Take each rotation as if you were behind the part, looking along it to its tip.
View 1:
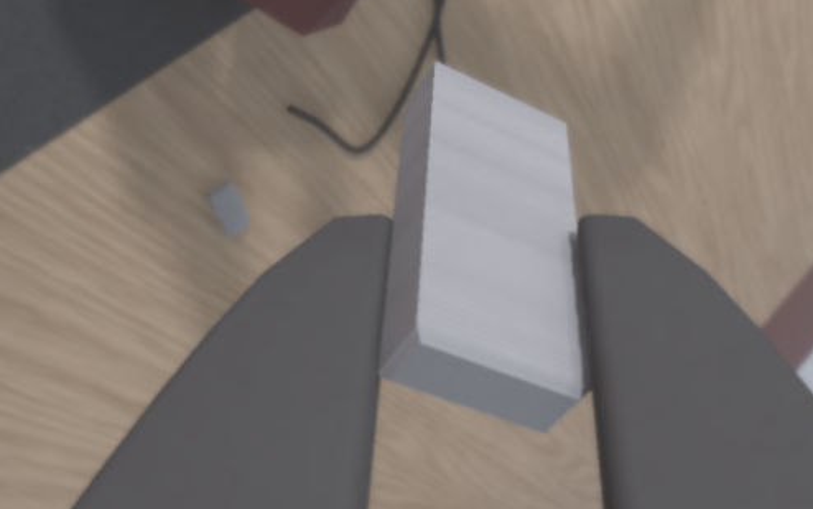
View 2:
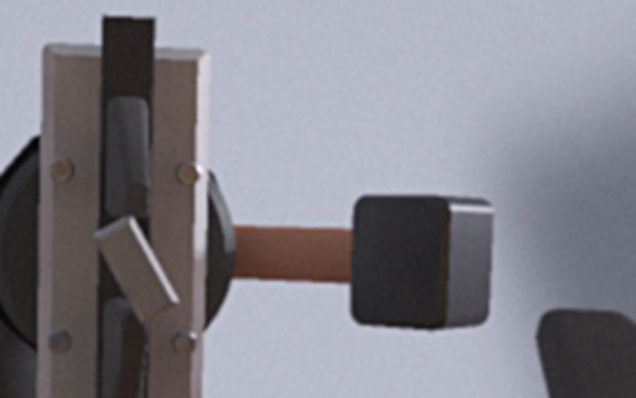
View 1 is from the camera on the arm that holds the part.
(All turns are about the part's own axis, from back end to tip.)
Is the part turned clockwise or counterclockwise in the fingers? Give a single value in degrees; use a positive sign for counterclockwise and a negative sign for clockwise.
-30
